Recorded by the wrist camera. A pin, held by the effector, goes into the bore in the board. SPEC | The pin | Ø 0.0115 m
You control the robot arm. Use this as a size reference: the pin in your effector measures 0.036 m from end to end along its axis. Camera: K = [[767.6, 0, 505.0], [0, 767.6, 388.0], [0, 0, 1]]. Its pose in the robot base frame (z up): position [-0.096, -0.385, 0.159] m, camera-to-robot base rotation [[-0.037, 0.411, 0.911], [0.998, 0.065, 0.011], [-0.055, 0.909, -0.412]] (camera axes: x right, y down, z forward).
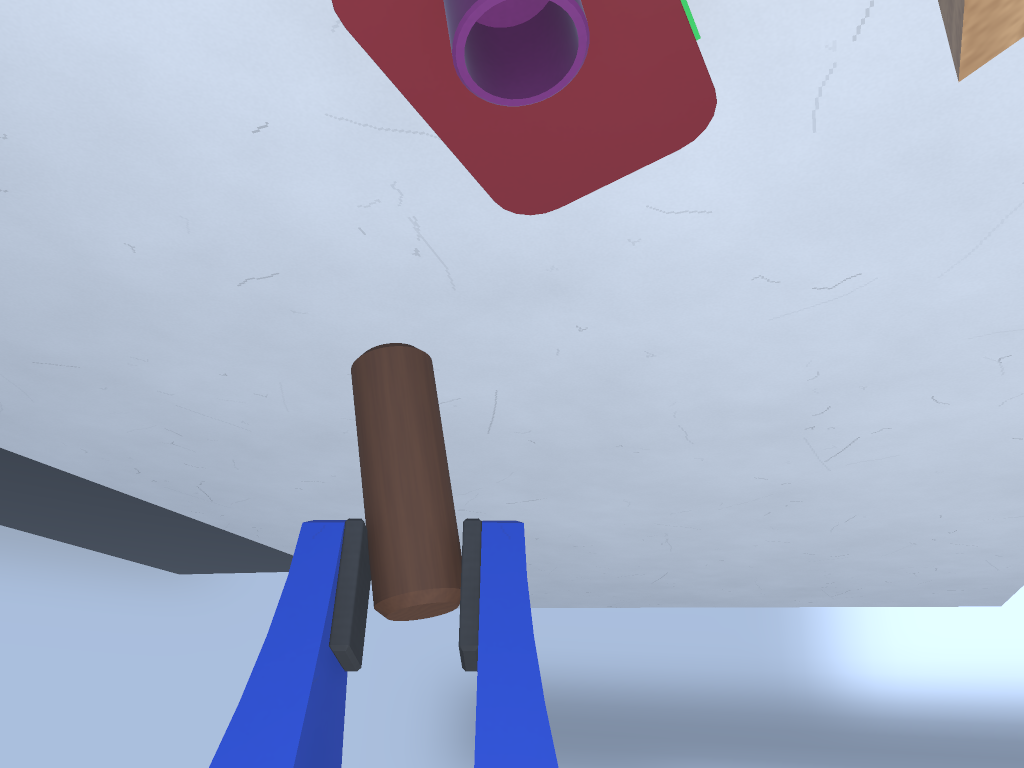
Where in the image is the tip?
(390, 359)
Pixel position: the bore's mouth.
(521, 51)
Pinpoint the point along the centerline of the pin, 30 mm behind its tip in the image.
(416, 565)
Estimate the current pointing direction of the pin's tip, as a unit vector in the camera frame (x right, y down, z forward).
[-0.17, -0.88, 0.44]
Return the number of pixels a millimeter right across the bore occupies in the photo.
8.3
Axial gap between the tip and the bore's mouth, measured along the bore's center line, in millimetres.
19.9 mm
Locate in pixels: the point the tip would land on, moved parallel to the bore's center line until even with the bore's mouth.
(383, 252)
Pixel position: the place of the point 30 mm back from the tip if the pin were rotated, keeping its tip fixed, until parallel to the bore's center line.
(405, 562)
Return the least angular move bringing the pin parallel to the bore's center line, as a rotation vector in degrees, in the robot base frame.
[2, -4, 1]
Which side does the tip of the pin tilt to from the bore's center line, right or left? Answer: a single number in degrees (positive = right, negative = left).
-2
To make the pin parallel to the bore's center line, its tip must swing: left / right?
Right
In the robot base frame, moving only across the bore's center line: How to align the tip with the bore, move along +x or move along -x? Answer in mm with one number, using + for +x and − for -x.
-33.6
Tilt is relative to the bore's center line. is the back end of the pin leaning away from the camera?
yes
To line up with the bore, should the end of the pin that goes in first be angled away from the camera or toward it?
away
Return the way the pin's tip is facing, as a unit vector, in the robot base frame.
[0.05, -0.23, -0.97]
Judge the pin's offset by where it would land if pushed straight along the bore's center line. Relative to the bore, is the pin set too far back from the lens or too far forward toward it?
Too far back from the lens, 32.7 mm.
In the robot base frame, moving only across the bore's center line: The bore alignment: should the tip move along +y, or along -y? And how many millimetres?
+y, 19.4 mm
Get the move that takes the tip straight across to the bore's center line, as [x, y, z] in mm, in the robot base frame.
[-33.6, 19.4, -7.5]
